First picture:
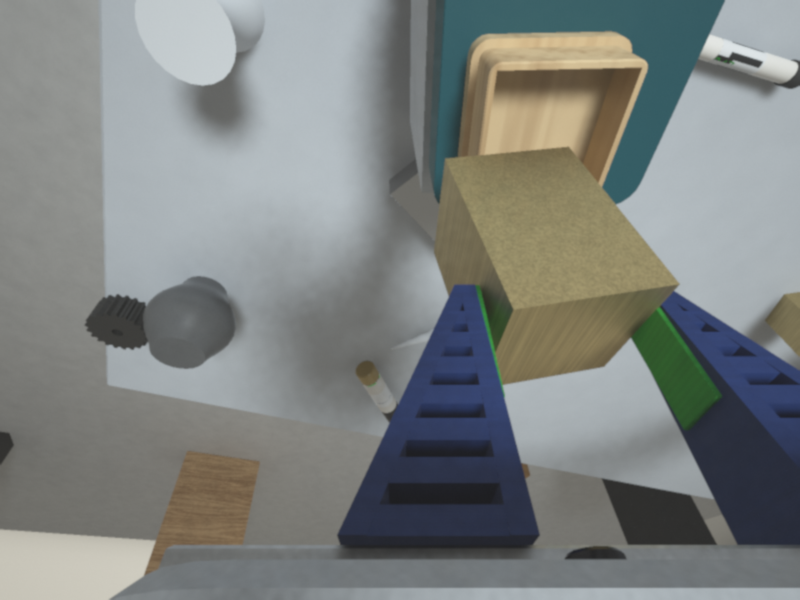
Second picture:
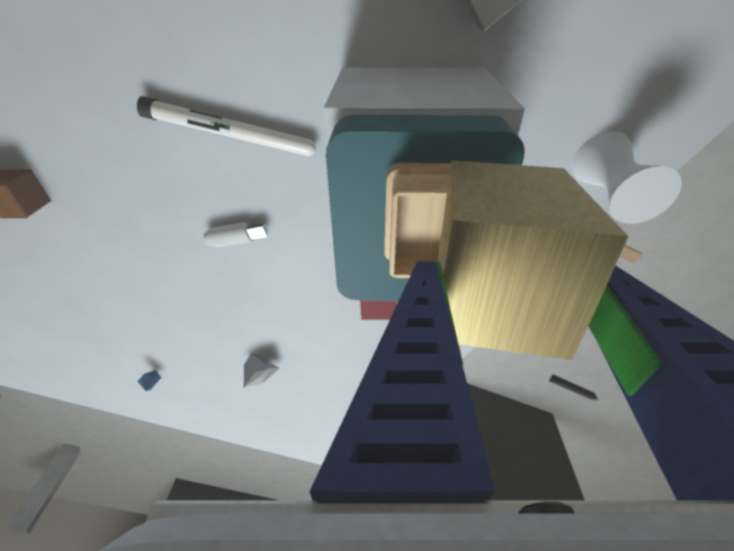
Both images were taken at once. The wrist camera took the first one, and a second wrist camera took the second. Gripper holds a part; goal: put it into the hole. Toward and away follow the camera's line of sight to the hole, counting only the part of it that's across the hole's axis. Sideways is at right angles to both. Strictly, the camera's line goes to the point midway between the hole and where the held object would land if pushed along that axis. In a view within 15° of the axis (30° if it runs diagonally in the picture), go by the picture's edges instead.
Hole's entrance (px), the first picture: [550, 142]
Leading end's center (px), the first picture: [494, 204]
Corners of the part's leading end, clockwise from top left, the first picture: [445, 158], [568, 146], [532, 239], [433, 252]
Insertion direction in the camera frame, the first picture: [-0.04, -0.71, 0.71]
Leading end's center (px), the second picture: [495, 214]
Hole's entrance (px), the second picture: [443, 239]
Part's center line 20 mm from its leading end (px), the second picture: [502, 242]
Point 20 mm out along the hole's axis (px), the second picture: [450, 275]
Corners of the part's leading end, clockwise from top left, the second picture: [451, 160], [563, 168], [534, 263], [438, 253]
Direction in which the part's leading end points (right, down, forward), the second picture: [0.19, -0.53, 0.83]
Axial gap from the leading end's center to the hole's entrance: 6 mm
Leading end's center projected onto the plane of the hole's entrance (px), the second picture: [490, 204]
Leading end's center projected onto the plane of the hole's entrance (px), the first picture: [489, 192]
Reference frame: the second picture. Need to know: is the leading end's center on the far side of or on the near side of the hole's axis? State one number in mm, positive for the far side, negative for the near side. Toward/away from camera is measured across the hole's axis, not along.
-8
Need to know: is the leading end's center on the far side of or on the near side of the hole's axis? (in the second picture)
Near side
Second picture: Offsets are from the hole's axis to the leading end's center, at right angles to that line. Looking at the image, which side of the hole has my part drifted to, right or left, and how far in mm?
Right, 19 mm
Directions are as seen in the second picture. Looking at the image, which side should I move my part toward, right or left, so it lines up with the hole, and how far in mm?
Left, 19 mm
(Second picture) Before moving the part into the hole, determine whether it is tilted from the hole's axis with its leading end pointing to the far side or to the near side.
Far side
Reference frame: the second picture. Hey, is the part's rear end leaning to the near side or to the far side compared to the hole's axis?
Near side
